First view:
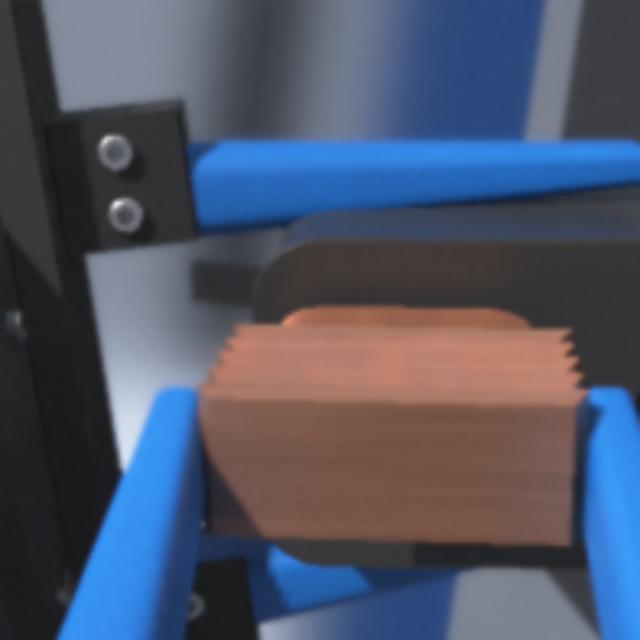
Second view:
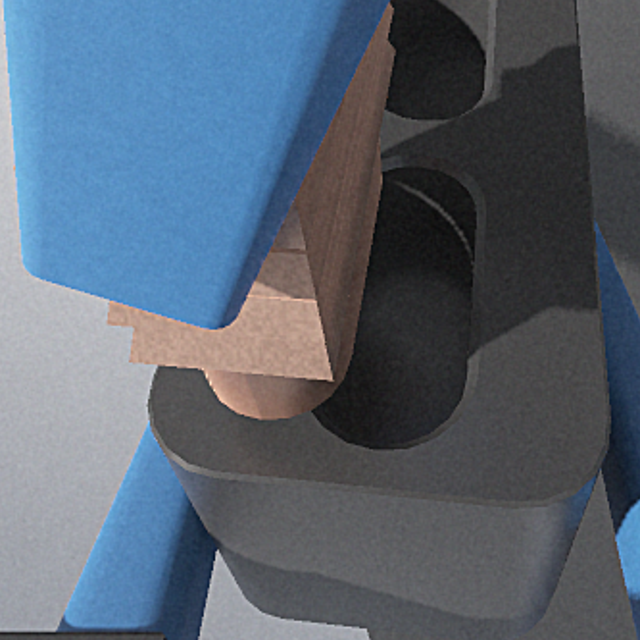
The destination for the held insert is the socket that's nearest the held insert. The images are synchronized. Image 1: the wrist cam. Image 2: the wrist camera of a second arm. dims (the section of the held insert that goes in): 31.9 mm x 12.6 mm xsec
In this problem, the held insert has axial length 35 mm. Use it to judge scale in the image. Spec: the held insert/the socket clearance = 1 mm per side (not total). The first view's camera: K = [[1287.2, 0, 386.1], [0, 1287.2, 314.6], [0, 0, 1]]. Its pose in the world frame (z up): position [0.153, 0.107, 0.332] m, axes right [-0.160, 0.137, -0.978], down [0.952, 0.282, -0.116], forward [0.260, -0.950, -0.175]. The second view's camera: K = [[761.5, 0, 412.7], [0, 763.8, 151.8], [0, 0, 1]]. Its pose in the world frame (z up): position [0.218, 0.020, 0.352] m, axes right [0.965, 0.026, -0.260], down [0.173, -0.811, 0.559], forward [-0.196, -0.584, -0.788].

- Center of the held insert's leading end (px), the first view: (406, 358)
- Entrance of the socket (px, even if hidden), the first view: (431, 416)
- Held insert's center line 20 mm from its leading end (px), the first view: (397, 416)
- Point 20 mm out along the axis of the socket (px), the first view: (434, 480)
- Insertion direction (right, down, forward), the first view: [0.02, -0.26, 0.97]
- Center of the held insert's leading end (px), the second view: (304, 266)
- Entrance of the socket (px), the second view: (401, 278)
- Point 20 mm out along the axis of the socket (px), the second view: (394, 135)
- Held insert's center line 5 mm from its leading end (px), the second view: (297, 234)
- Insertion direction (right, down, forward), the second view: [0.02, 0.71, 0.70]
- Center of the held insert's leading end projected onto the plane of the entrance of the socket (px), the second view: (310, 296)
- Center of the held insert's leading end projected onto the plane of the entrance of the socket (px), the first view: (406, 345)

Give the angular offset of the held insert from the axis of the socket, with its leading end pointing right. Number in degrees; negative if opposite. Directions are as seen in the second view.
1

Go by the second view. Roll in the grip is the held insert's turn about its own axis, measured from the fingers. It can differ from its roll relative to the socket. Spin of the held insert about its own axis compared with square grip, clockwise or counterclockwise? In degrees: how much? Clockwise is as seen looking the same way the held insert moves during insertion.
0°

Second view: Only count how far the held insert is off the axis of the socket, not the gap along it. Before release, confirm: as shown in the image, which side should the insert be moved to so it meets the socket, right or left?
Right

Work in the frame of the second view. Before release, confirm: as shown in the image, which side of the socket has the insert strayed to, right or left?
Left

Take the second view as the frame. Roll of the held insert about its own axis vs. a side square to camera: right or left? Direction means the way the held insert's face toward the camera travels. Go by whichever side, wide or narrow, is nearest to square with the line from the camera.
Left

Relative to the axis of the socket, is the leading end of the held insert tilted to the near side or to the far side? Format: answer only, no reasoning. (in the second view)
Far side

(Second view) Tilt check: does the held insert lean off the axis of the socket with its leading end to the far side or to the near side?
Far side

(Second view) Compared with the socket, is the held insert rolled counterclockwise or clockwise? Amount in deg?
0°

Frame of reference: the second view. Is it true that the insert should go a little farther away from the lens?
Yes

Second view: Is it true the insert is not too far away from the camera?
Yes
